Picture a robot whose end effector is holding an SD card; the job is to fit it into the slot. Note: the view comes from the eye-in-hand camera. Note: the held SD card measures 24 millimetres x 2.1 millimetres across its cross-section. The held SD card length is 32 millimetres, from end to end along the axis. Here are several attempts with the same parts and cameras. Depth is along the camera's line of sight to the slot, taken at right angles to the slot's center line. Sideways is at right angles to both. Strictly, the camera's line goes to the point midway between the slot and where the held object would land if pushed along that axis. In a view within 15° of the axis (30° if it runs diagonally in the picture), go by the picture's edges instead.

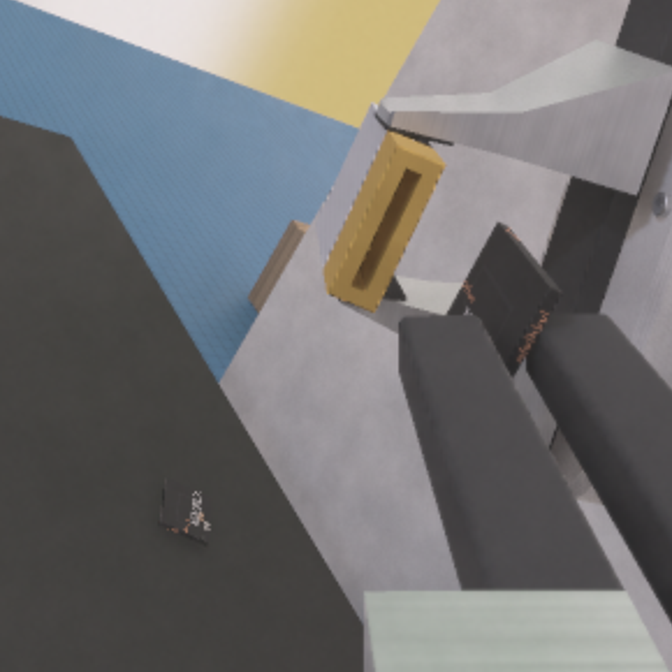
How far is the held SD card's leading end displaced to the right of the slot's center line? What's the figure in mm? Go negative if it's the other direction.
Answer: 9.6
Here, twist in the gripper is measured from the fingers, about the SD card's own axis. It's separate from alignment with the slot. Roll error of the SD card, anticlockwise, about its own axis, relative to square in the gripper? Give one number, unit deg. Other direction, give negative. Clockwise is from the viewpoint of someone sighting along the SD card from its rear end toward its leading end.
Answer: -27
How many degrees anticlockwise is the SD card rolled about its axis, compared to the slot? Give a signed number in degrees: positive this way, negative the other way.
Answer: -3

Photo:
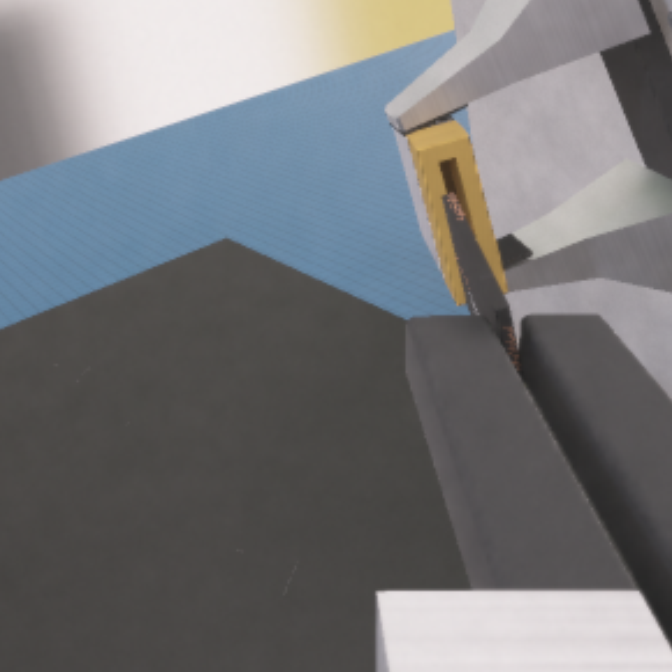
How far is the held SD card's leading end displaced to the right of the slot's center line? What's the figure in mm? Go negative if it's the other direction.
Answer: -3.1
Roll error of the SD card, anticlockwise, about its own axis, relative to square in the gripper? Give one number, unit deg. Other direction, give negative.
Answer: 15
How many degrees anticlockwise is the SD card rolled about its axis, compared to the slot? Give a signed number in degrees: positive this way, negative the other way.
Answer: 0

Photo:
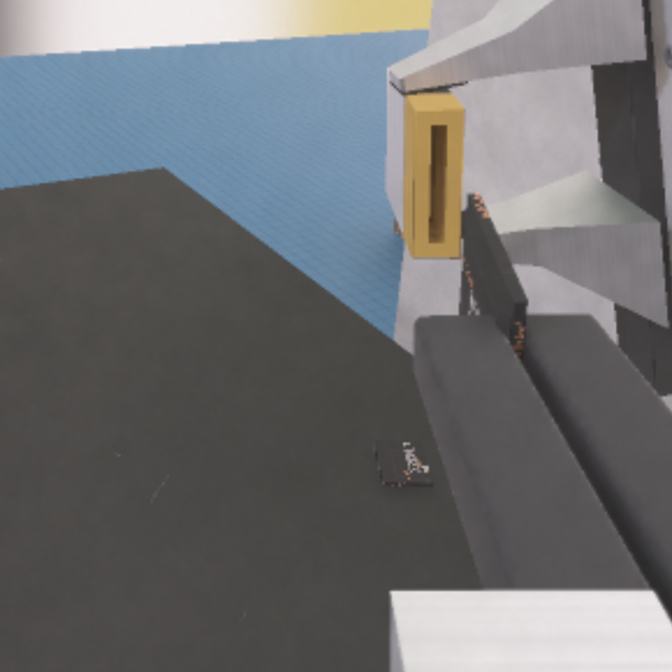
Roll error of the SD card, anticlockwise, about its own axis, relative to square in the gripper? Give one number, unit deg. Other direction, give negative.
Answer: 0
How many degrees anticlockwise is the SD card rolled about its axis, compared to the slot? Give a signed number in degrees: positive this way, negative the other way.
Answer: 0

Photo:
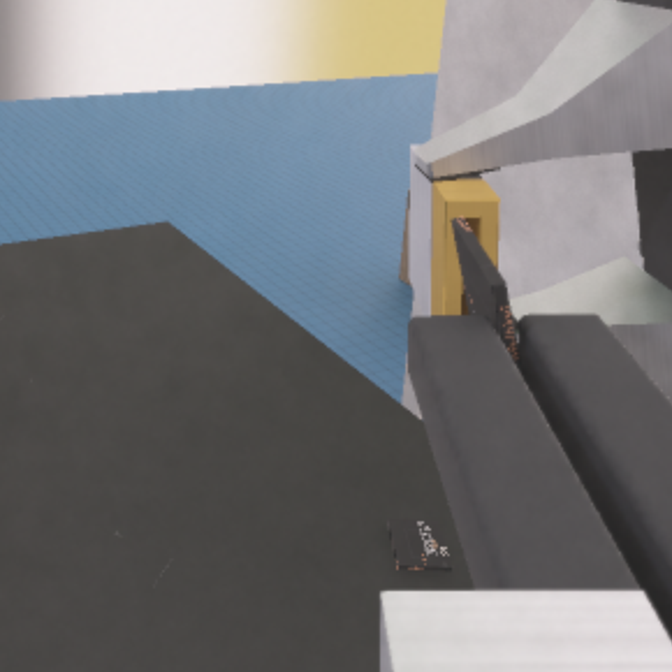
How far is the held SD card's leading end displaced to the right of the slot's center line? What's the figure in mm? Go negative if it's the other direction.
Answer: -0.2
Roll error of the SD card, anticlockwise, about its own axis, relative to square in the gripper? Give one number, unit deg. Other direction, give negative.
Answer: 12
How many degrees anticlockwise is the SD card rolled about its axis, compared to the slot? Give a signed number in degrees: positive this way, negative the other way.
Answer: 12

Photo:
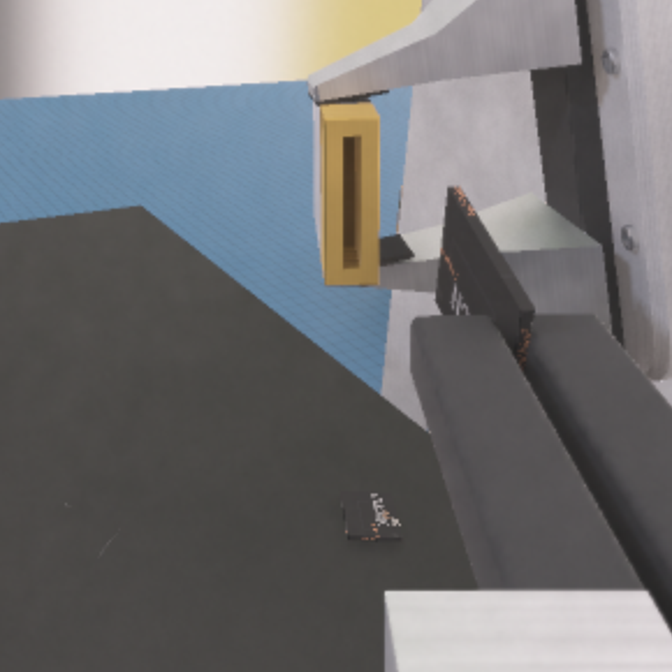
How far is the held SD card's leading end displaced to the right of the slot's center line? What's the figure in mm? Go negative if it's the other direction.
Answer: 12.4
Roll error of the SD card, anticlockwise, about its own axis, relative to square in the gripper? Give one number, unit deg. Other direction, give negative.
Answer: -1
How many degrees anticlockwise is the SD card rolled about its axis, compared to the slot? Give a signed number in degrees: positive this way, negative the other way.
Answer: 0

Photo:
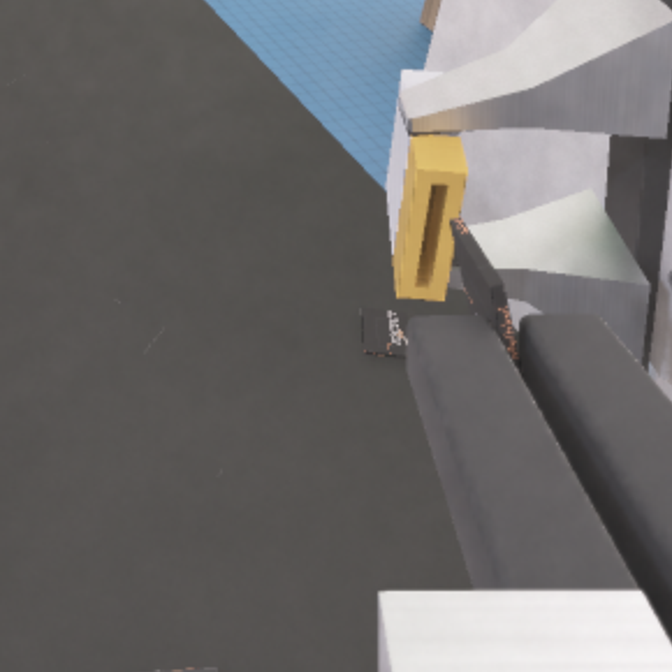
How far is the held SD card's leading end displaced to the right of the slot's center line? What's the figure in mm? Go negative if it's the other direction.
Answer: 5.4
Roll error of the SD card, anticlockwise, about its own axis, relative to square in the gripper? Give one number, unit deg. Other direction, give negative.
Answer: 13
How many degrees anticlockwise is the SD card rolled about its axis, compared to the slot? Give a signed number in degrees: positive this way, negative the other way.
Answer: 18

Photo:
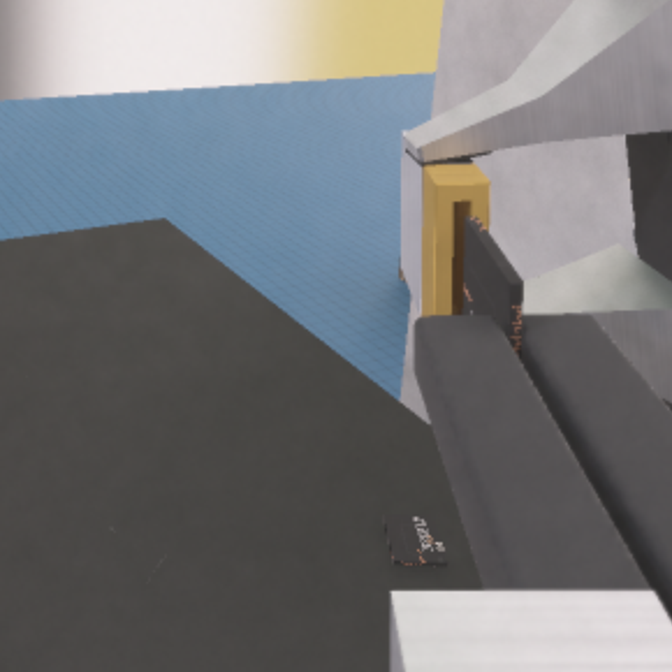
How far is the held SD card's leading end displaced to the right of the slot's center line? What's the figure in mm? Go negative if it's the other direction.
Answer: 0.0
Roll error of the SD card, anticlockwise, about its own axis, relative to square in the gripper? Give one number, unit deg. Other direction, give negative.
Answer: 0
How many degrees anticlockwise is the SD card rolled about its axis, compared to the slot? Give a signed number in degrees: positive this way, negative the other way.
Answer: 0
